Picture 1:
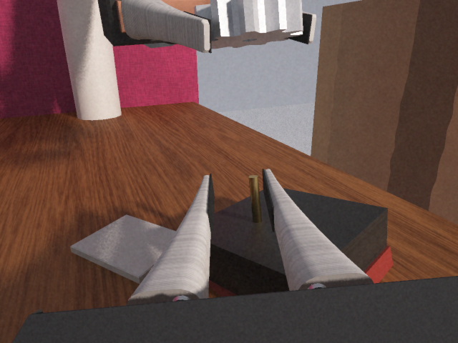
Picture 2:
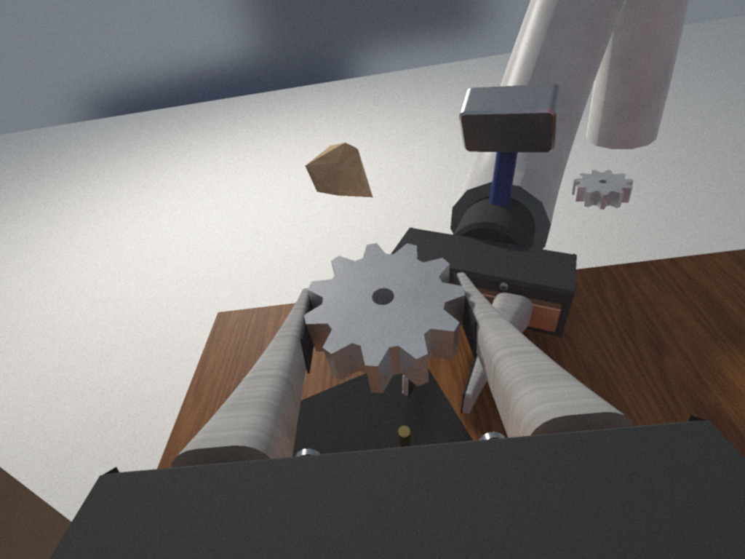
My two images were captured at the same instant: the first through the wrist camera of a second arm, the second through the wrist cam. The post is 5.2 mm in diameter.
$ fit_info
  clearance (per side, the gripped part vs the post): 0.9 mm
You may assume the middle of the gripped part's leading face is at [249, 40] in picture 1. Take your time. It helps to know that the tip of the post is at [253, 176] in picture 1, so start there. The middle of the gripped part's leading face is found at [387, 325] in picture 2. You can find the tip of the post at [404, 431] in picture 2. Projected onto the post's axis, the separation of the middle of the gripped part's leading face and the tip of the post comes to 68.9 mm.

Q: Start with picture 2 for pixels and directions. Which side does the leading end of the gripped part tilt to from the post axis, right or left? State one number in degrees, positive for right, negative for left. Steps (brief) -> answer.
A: Leading end at [387, 325]
10 mm back along its center line: [384, 306]
If it were straight, that would be at [384, 306]
The difference has a component of 0.5 px left
At about 3.11 px/mm, that's 0.5 / 3.11 = 0.2 mm
Its back end leans asin(0.2 / 10) = 1° that way, so its leading end points right
Answer: 1
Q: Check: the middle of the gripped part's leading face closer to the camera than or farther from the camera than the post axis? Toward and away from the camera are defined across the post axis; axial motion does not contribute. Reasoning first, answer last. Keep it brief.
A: Picture 2: leading end at [387, 325], post at [404, 431]
Picture 1: leading end at [249, 40], post at [253, 176]
Let g be the gap along the axis, d the offset away from picture 2's camera, and s the offset to the right in picture 2
s ≈ -2.3 mm
In picture 2 it looks 34.1 mm out along the axis: 0.43 g + 0.9 d + 0.01 s = 34.1
In picture 1 it looks 64.7 mm out along the axis: 0.95 g - 0.27 d - 0.14 s = 64.7
Solving: g = 69.2 mm, d = 4.9 mm
Answer: farther
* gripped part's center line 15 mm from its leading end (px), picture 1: [246, 5]
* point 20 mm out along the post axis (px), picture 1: [249, 140]
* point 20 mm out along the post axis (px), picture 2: [402, 409]
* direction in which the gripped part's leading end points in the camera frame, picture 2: [0.11, 0.68, 0.73]
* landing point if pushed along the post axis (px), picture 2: [397, 420]
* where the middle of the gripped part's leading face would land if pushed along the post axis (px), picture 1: [261, 177]
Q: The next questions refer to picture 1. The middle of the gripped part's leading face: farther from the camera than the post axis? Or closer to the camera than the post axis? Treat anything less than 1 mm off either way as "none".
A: closer
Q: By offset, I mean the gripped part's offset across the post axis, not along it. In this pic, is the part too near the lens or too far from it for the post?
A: Too near
